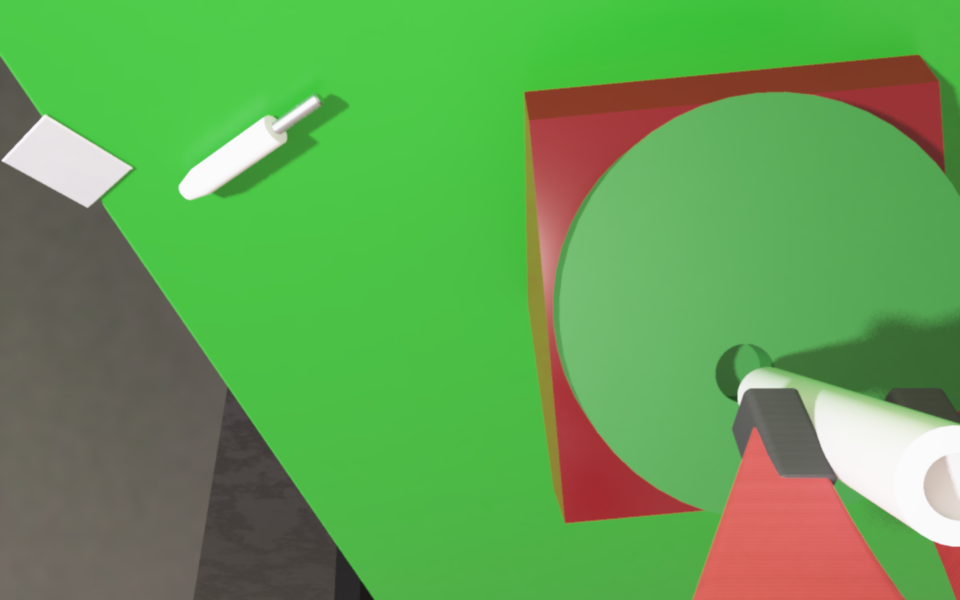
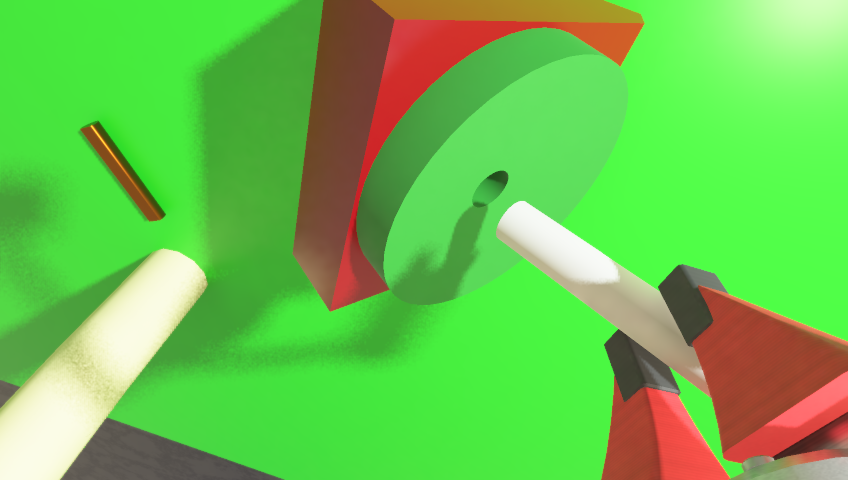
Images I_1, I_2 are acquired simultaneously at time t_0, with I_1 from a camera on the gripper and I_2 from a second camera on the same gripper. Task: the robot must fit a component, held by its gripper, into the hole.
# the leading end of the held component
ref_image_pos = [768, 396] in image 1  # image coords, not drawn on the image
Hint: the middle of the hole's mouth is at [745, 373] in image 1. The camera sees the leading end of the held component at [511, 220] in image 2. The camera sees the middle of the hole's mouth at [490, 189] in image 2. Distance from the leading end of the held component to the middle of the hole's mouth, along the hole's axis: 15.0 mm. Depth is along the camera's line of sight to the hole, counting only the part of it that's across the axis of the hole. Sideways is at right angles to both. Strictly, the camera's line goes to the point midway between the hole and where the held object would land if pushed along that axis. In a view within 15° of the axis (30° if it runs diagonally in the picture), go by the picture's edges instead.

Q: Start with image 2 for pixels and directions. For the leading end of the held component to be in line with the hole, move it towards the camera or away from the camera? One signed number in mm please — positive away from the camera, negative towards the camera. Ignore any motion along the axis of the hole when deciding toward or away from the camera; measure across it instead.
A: 2.7

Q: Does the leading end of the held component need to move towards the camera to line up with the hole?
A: no

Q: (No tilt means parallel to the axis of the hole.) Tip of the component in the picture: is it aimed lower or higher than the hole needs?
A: lower

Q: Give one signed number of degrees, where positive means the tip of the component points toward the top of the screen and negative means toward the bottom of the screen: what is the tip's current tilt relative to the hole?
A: -8
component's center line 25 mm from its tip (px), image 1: [798, 410]
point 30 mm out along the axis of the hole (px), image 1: [792, 392]
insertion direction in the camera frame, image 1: [0.00, -0.05, 1.00]
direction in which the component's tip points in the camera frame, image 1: [0.13, 0.01, 0.99]
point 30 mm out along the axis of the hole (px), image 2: [551, 248]
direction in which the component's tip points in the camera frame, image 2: [-0.65, -0.55, 0.53]
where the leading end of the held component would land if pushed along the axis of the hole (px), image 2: [482, 191]
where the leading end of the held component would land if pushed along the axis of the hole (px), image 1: [746, 386]
